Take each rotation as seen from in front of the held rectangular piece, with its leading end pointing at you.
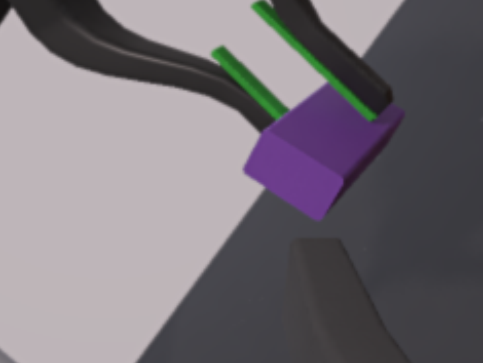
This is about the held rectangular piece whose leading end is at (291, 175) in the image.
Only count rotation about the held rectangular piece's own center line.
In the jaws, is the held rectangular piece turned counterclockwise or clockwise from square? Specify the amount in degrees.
14° counterclockwise
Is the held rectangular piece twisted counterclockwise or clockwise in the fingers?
Counterclockwise
